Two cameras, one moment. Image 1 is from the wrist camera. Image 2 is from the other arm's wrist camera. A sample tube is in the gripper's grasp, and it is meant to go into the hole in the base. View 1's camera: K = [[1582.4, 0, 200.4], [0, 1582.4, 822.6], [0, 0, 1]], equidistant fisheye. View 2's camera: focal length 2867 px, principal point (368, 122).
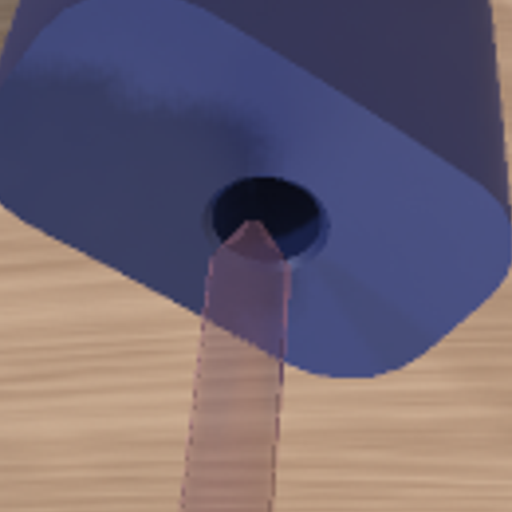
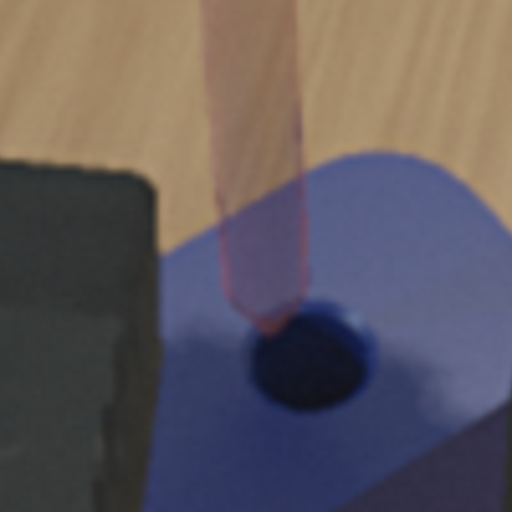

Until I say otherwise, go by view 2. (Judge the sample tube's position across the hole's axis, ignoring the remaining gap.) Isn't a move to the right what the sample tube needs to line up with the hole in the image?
Yes

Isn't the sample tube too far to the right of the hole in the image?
No
